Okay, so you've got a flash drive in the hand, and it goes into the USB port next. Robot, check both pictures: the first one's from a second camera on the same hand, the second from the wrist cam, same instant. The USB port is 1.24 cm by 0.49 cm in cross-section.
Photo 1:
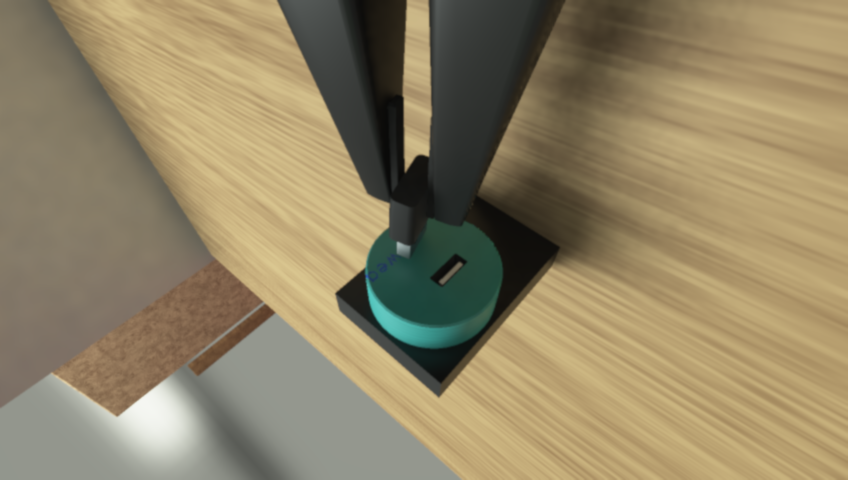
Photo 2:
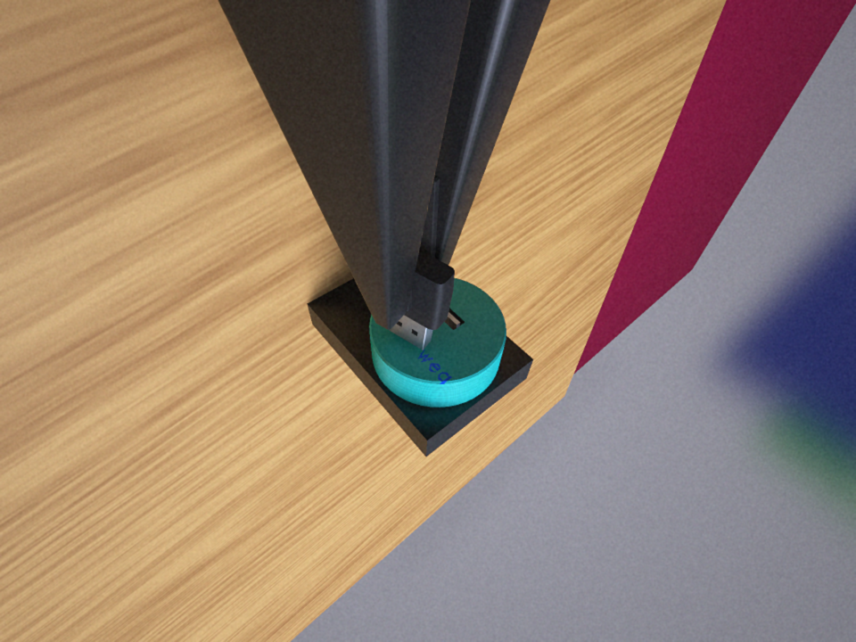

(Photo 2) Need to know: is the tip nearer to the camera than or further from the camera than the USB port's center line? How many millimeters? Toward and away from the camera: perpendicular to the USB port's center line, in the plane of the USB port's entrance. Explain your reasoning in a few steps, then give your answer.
Photo 2: tip at (409, 335), USB port at (445, 313)
Photo 1: tip at (411, 241), USB port at (448, 269)
Let g be the gap along the axis, d the offset away from photo 2's camera, and s the offset to the right in photo 2
s ≈ -10.4 mm
In photo 2 it looks -7.3 mm out along the axis: 0.64 g + 0.77 d + 0.04 s = -7.3
In photo 1 it looks -12.3 mm across the axis (right is positive): 0.97 d + 0.24 s = -12.3
Solving: g = 1.4 mm, d = -10.1 mm
Answer: nearer, 10.1 mm
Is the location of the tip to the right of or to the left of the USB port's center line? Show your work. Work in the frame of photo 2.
Tip at (409, 335), USB port at (445, 313)
Gap along the axis ≈ 1.4 mm
Pushed straight in, it lands at (409, 338)
Its miss has a component of 34.8 px to the left
Scale that way ≈ 3.35 px/mm
Offset = 34.8 / 3.35 = 10.4 mm
Answer: left
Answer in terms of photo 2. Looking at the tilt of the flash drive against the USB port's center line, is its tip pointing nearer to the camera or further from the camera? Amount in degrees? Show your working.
If it were straight, the flash drive would be seen about 37° from end-on
It's seen about 39° from end-on
Its tail end leans 39 - 37 = 2° further from the camera, so its tip points nearer to the camera
Answer: nearer, 2 degrees
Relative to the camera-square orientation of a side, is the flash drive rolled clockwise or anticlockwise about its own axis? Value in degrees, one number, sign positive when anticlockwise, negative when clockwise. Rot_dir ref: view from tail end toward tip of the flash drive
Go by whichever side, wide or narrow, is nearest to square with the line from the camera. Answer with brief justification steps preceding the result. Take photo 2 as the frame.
Across its tip, its midline runs from (392, 325) to (427, 345)
Square to the camera, that would run from (389, 332) to (430, 338)
So it's rolled about 29° clockwise
Answer: -29
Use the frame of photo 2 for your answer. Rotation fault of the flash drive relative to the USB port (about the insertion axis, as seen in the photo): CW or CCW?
CCW
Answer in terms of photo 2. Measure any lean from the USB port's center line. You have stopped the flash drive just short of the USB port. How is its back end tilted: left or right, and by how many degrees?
Right, 5°
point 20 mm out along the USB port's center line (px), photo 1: (453, 227)
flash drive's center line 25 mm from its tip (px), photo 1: (415, 189)
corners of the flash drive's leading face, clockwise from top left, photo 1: (413, 224), (426, 230), (409, 259), (396, 254)
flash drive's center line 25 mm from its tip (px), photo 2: (417, 273)
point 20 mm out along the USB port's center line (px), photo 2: (450, 267)
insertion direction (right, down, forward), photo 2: [-0.02, 0.61, 0.79]
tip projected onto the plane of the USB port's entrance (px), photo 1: (411, 244)
